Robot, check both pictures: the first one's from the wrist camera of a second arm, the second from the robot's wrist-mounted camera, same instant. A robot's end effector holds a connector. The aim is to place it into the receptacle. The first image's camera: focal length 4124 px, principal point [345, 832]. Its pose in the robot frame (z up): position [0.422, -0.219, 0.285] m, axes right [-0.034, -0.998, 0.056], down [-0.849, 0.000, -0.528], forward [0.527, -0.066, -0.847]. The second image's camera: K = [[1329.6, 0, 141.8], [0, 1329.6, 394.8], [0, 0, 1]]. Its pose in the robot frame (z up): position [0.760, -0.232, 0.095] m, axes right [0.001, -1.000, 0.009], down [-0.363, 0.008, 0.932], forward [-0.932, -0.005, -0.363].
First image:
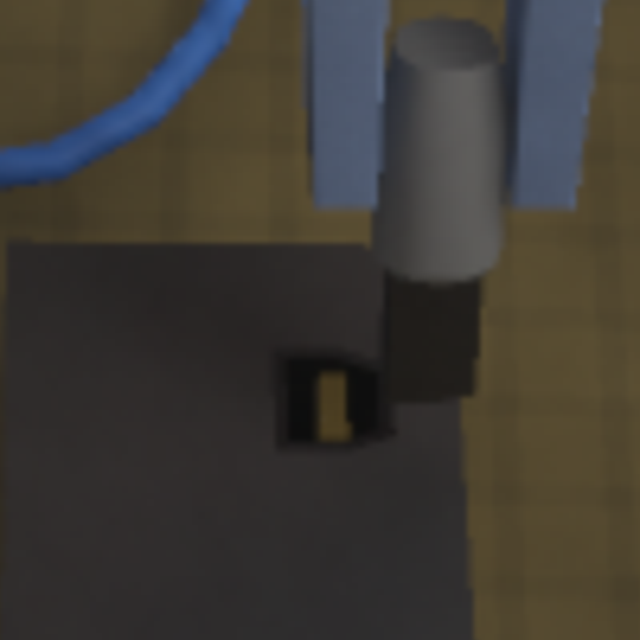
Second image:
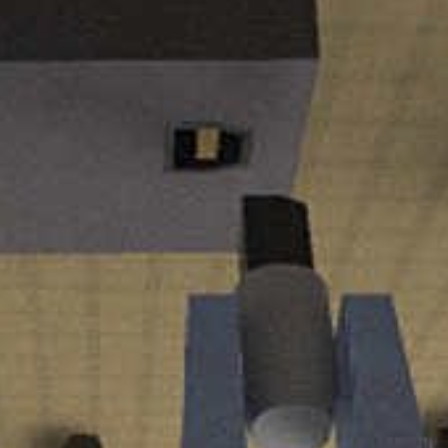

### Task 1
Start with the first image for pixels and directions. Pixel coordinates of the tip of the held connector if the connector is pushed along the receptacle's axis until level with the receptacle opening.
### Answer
[421, 432]
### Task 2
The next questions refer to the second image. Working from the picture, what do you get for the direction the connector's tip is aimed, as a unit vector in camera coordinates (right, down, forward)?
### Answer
[0.00, -0.77, 0.64]
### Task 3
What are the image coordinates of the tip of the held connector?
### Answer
[272, 220]
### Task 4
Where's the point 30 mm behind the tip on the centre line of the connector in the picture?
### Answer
[291, 430]
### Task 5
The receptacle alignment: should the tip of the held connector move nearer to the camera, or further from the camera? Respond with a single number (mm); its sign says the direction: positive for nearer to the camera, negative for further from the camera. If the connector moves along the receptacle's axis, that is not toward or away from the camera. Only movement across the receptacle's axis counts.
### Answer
+3.9
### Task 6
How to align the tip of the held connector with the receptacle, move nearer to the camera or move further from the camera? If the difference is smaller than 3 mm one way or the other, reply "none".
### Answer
nearer
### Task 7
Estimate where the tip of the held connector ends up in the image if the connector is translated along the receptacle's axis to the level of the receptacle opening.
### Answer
[269, 164]
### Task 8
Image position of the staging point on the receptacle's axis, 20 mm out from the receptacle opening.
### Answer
[212, 311]
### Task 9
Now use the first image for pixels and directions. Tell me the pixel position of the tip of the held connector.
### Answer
[428, 377]
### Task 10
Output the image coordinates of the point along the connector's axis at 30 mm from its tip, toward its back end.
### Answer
[446, 46]
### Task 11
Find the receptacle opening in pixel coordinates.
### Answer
[333, 400]
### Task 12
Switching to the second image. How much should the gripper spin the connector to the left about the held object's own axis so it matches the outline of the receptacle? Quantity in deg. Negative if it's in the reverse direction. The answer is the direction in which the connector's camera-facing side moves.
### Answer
0
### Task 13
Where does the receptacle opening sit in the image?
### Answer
[207, 149]
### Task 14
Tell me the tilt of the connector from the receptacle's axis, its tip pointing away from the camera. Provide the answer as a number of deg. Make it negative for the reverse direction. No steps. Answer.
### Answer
+19
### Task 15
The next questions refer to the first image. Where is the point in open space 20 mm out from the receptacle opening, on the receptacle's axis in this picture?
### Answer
[347, 243]
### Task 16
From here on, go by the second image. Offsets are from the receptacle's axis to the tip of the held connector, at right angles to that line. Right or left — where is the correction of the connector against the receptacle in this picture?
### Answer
Left
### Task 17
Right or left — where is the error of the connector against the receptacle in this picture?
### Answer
Right
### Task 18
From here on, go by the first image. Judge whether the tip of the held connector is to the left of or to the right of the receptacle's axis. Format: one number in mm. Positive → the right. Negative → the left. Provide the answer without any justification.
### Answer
+7.5
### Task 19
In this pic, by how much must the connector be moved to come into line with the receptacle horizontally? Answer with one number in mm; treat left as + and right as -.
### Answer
+7.5 mm
